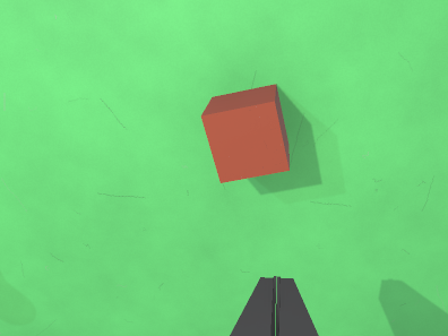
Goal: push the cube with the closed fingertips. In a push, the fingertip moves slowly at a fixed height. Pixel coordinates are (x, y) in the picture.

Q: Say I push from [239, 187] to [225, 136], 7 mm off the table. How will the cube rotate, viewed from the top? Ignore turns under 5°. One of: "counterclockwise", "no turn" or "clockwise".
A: clockwise
